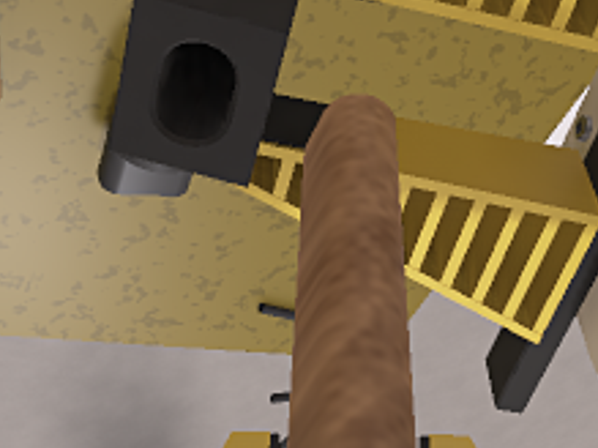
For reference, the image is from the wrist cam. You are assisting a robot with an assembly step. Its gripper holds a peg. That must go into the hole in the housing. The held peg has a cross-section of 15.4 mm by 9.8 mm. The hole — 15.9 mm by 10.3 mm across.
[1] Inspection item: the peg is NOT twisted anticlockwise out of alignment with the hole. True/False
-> True

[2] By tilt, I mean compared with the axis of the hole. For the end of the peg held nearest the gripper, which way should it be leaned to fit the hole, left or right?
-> left

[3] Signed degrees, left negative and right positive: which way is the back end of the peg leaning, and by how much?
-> +5°

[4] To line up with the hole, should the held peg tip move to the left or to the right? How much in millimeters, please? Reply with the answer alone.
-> 21.8 mm left

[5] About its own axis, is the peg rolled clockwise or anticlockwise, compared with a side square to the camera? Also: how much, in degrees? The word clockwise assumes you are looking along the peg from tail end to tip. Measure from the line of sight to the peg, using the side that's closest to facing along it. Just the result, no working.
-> 25° clockwise

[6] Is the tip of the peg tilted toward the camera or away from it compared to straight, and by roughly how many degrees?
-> Toward the camera, 2°
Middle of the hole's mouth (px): [193, 95]
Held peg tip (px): [349, 140]
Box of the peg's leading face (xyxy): [303, 93, 395, 183]
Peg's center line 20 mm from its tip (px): [349, 240]
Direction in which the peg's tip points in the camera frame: [0.05, -0.59, 0.81]
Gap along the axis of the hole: 4.1 mm
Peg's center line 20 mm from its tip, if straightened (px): [336, 233]
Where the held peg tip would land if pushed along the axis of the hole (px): [351, 123]
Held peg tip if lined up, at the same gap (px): [187, 110]
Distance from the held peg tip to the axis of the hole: 21.9 mm
